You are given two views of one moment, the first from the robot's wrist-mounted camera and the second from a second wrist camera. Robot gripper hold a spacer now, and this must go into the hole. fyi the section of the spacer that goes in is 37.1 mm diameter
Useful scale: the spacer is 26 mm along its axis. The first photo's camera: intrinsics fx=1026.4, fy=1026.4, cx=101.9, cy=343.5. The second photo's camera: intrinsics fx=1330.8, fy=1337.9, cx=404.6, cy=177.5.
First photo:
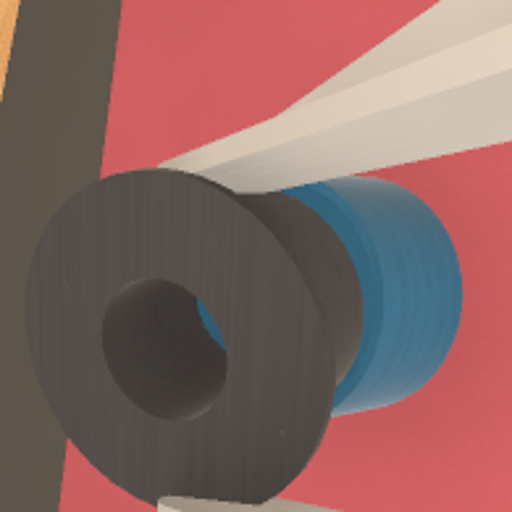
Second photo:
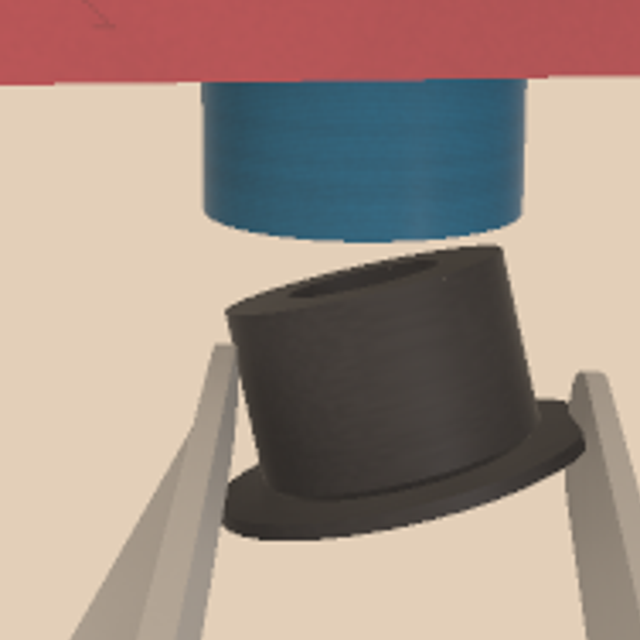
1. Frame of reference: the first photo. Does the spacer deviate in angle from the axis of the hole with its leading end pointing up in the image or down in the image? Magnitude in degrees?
up, 13°
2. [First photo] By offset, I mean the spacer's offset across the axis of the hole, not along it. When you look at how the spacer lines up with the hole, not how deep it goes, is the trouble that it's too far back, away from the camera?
No
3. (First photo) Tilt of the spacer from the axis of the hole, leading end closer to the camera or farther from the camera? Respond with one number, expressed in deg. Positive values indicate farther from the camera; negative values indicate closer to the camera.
8
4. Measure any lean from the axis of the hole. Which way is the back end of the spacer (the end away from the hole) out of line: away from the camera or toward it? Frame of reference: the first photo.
Toward it
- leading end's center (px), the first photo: (252, 301)
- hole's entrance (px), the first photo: (272, 298)
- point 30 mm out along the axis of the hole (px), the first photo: (144, 307)
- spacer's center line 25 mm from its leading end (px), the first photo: (164, 349)
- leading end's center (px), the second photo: (363, 278)
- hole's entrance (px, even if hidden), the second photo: (363, 207)
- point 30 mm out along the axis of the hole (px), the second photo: (361, 424)
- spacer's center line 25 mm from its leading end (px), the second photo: (405, 464)
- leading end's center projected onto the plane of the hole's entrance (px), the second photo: (364, 211)
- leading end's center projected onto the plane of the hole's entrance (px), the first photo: (286, 299)
